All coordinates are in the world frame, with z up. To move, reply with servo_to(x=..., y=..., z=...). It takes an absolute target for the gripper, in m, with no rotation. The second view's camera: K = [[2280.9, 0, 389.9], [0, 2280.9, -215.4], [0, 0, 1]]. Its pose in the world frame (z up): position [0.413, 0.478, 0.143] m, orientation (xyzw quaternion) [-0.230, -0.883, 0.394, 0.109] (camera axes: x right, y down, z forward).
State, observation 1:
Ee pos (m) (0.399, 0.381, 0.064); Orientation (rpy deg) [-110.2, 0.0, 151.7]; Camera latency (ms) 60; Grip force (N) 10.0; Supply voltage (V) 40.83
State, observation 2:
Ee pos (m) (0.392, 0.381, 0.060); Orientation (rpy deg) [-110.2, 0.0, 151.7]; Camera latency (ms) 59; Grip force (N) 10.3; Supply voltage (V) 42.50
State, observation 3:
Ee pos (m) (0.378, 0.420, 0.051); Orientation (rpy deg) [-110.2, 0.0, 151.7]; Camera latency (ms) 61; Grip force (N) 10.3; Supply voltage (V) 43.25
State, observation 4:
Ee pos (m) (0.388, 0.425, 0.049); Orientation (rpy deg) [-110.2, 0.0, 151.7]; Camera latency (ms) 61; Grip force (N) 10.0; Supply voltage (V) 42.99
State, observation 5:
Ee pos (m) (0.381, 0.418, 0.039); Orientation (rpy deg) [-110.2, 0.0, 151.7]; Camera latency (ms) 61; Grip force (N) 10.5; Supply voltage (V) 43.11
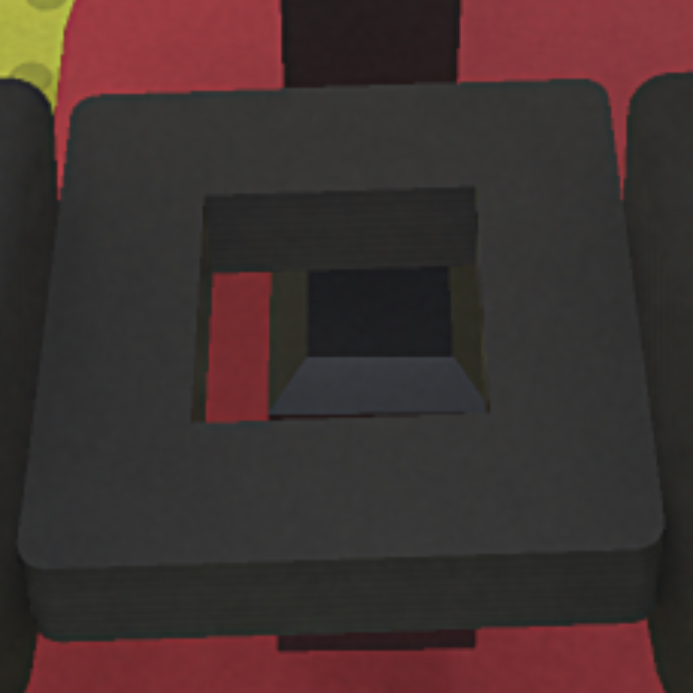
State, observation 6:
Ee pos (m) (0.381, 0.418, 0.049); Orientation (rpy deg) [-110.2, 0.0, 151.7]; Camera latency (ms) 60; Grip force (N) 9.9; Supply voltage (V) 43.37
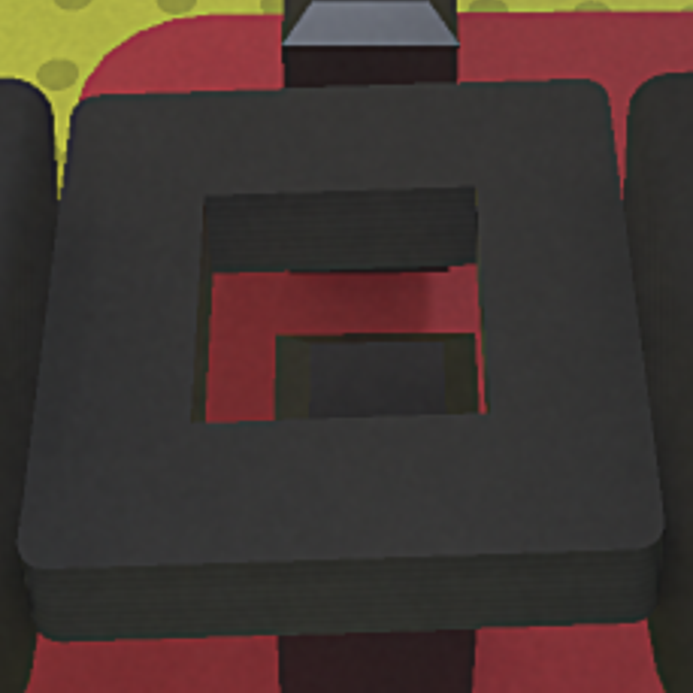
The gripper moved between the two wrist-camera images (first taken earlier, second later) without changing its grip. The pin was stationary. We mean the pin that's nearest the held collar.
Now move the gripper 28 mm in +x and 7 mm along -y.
servo_to(x=0.409, y=0.411, z=0.049)
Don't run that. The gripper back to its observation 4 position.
servo_to(x=0.388, y=0.425, z=0.049)
